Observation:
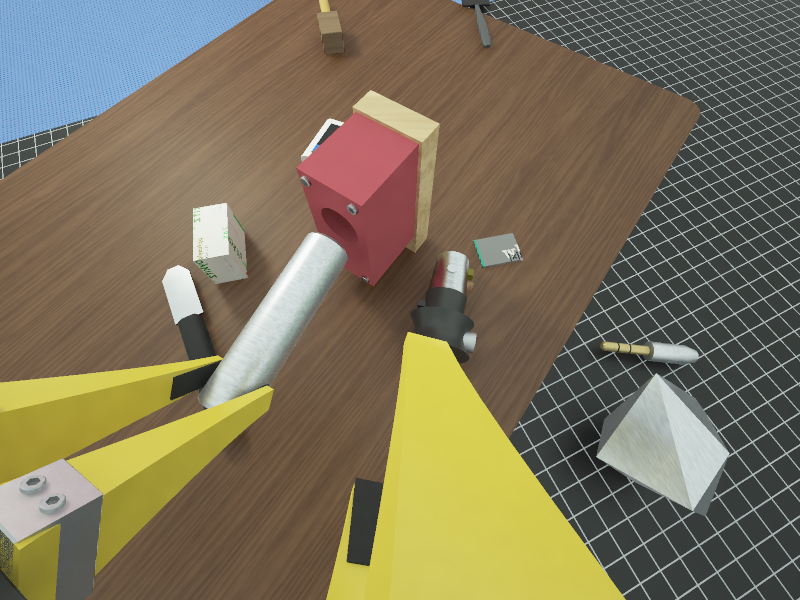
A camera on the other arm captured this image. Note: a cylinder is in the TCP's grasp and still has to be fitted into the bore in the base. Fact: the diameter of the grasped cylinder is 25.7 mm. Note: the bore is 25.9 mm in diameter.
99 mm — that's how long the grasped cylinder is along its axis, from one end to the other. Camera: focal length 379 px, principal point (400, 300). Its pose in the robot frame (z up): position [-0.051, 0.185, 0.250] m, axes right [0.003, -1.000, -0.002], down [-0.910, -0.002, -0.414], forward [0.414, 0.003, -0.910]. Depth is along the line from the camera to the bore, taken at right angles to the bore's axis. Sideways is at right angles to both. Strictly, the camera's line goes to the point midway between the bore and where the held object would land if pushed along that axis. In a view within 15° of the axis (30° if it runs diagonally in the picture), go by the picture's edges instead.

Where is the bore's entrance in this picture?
(339, 225)
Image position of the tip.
(329, 245)
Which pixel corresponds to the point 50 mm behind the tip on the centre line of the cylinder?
(279, 322)
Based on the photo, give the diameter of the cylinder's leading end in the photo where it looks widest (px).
40 px
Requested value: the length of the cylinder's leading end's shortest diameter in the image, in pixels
15 px
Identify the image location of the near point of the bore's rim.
(345, 218)
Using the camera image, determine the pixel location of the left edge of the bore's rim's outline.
(321, 209)
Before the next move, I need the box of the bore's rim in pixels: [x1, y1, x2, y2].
[321, 207, 357, 242]
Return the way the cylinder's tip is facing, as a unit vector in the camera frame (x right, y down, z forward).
[0.44, -0.83, 0.35]
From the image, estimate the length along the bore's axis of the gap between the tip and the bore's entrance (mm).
12.5 mm
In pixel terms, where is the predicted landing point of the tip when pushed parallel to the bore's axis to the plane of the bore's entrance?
(343, 229)
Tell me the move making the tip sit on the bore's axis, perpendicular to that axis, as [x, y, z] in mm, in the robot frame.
[1.4, 2.1, 1.8]
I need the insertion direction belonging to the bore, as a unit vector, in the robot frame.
[0.82, -0.57, 0.00]
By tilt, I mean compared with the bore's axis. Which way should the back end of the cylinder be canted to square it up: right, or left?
It should be canted left.
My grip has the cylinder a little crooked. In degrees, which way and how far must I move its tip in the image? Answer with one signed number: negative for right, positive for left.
-8.7°
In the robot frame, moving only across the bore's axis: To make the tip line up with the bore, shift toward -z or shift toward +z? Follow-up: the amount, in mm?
+z, 1.8 mm
